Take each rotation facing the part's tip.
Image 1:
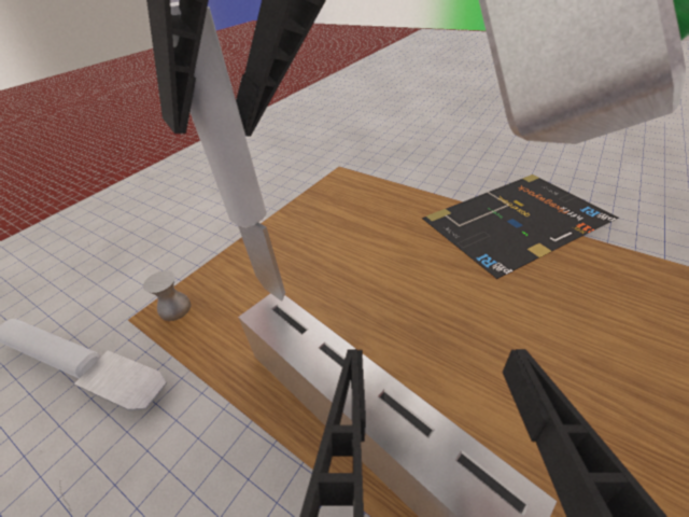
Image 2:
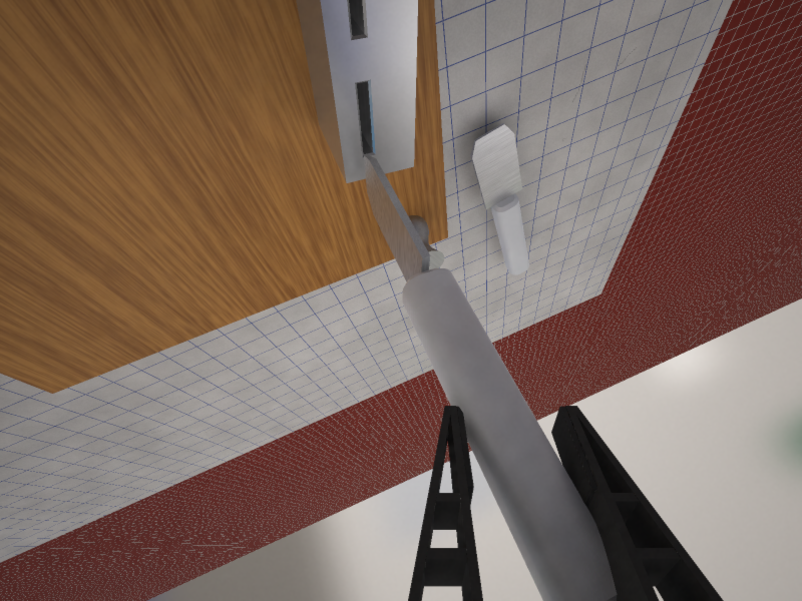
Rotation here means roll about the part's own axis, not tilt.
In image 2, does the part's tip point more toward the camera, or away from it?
Away
